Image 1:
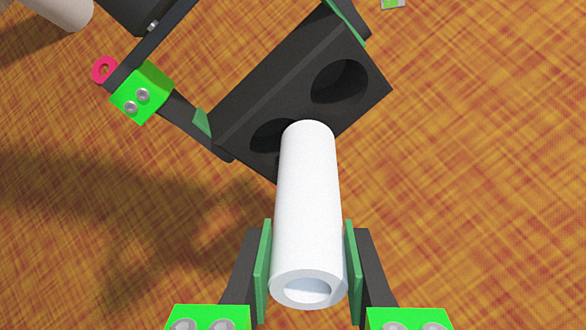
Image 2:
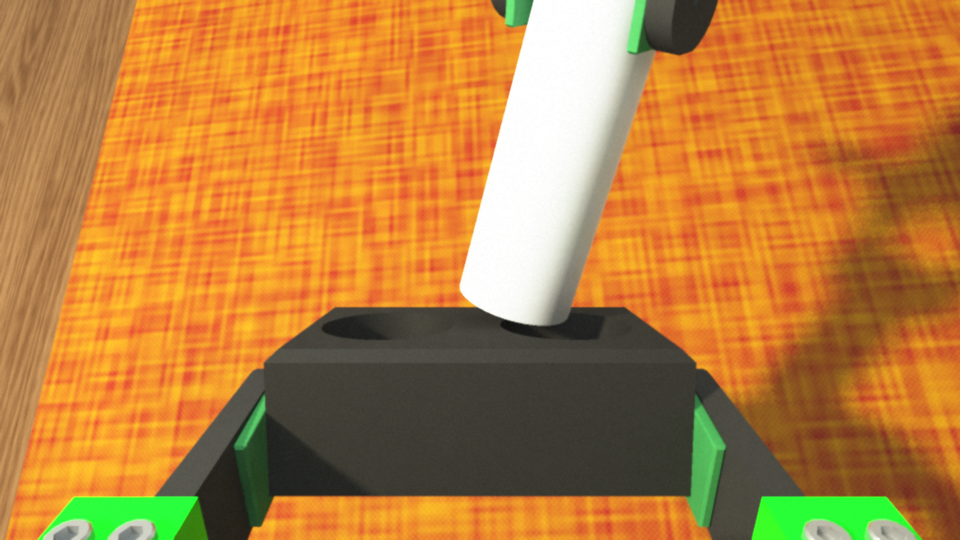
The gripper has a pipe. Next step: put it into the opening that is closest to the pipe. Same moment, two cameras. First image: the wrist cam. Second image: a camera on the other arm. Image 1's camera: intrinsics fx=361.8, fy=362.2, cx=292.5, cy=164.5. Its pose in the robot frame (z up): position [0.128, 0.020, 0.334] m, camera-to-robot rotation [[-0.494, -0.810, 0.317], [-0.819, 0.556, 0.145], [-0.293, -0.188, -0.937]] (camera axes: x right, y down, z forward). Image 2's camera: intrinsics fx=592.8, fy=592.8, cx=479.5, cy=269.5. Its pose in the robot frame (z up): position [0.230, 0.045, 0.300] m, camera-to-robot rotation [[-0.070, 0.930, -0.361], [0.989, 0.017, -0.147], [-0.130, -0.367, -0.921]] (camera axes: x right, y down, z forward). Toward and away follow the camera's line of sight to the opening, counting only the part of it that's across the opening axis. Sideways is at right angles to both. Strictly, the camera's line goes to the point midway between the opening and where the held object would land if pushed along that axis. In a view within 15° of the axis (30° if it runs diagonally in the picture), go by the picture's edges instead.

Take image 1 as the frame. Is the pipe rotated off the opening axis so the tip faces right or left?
right
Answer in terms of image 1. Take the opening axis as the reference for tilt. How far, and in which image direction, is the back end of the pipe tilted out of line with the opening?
18° to the left
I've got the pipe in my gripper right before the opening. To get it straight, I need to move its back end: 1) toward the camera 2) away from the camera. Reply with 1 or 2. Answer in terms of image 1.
2
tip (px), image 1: (307, 142)
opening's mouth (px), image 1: (278, 142)
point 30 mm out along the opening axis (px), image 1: (297, 185)
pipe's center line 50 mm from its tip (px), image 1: (307, 223)
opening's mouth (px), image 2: (565, 324)
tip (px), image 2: (514, 298)
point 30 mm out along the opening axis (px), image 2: (567, 183)
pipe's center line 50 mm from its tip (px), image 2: (580, 74)
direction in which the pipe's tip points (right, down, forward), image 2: [-0.25, 0.91, 0.32]
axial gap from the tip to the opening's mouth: 0.43 cm
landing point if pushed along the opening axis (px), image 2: (514, 317)
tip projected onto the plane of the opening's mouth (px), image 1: (304, 137)
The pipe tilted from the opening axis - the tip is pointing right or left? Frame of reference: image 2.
left
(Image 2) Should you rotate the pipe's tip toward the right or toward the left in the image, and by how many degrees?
Toward the right, 15°
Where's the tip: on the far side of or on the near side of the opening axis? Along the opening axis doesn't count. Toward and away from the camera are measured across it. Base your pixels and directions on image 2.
far side
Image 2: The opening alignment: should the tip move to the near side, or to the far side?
near side
